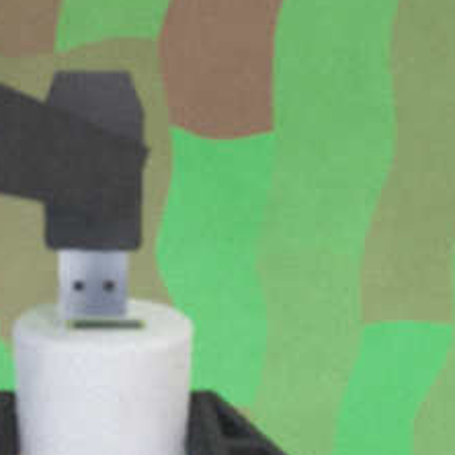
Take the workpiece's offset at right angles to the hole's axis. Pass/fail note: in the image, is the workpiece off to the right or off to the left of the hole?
Off to the left

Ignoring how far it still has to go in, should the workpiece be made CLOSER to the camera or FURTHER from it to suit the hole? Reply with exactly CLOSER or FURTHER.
FURTHER

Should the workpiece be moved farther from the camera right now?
Yes

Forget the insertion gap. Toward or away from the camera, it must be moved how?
Away from the camera
